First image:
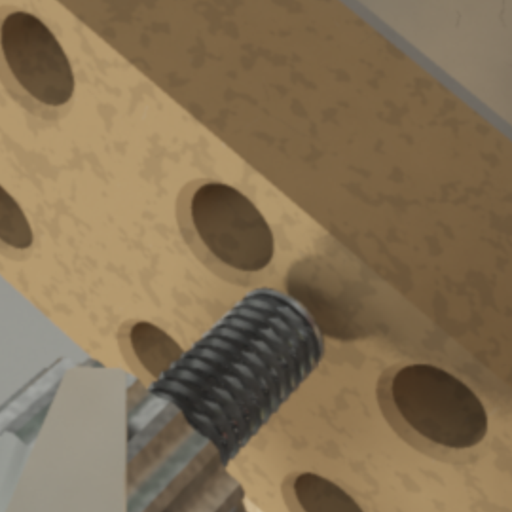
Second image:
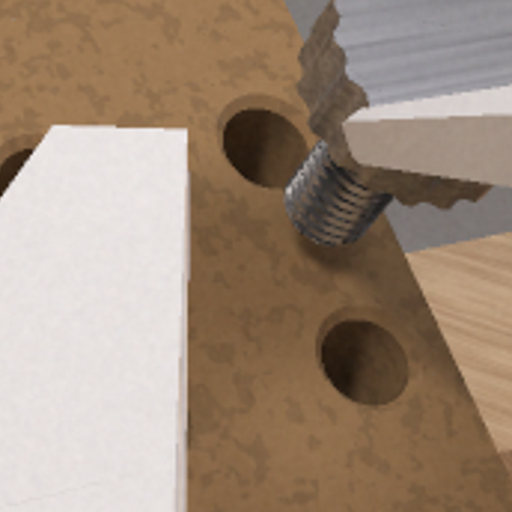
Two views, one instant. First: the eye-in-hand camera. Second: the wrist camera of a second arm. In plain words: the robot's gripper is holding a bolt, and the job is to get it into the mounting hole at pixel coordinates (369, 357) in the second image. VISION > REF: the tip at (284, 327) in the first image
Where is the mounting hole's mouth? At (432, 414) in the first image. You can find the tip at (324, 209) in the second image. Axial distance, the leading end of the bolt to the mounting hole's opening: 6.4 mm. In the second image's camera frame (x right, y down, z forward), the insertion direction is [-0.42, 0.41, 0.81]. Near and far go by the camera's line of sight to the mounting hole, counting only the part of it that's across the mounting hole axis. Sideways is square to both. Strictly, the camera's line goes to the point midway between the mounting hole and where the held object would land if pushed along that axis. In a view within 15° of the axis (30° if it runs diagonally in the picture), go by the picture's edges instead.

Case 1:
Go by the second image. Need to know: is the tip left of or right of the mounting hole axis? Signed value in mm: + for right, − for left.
-22.4

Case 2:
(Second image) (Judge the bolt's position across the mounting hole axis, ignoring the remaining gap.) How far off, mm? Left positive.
22.4 mm

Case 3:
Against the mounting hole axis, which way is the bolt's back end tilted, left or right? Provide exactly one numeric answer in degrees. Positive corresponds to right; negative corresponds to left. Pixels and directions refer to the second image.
0

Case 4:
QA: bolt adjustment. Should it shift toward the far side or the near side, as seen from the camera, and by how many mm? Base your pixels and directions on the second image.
Near side, 12.9 mm

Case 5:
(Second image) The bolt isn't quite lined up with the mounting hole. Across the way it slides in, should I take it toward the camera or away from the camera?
toward
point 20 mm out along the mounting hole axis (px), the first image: (366, 500)
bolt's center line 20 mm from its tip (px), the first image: (205, 407)
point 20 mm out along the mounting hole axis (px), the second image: (419, 304)
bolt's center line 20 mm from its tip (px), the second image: (371, 149)
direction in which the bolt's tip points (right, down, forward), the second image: [-0.42, 0.41, 0.81]
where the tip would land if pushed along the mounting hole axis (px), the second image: (310, 227)
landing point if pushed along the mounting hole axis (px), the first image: (307, 304)
